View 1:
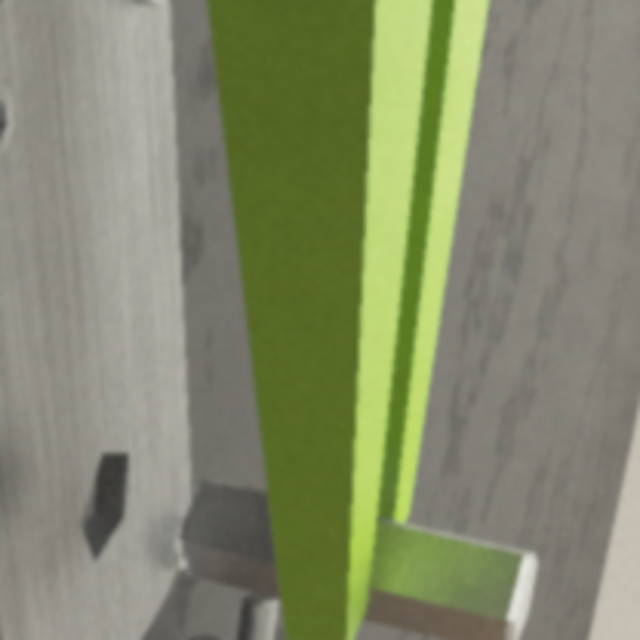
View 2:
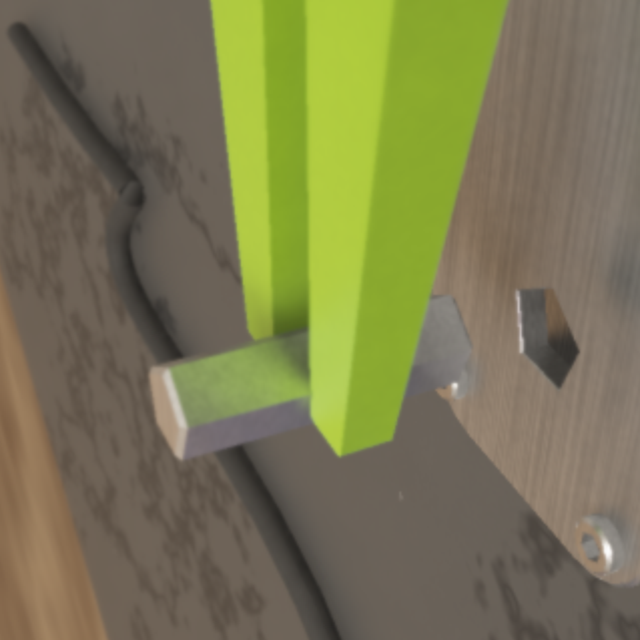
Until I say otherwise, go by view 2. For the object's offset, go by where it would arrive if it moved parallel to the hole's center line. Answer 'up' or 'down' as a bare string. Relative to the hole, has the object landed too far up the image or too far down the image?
up
